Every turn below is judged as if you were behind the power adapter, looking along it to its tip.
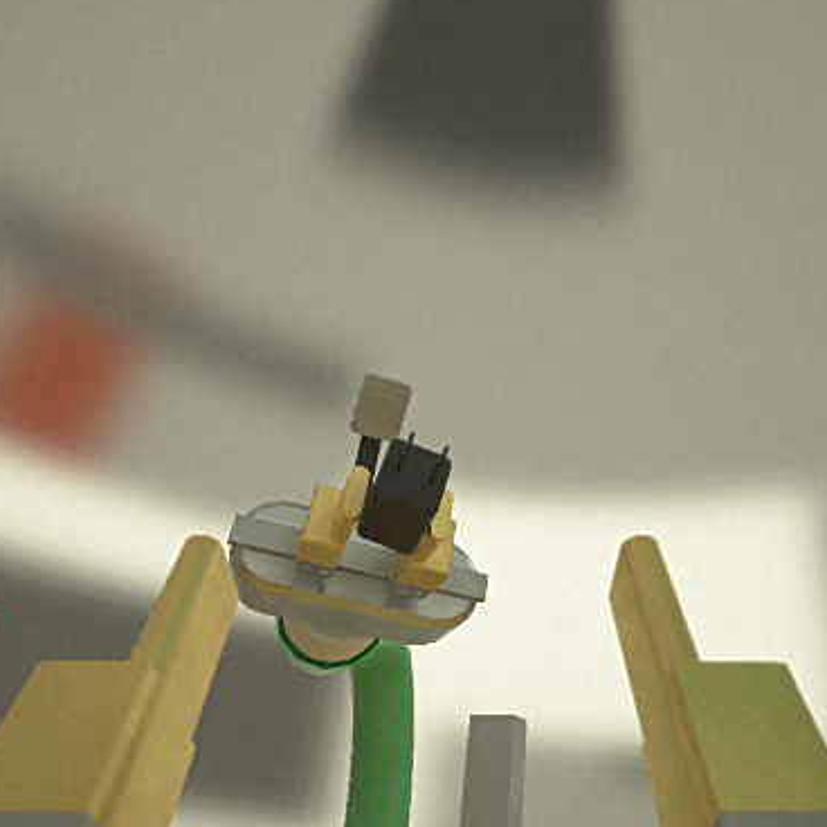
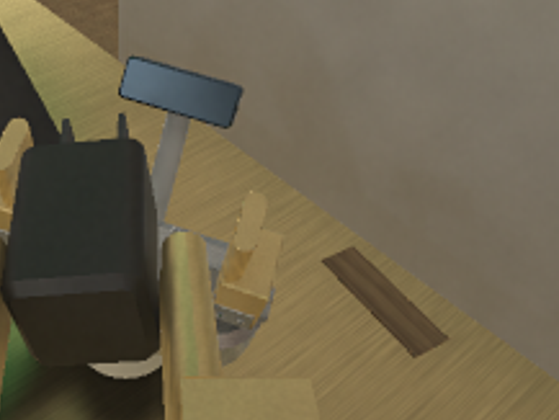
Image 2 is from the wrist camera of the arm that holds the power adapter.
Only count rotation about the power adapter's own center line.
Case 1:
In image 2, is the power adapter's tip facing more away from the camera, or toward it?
Away
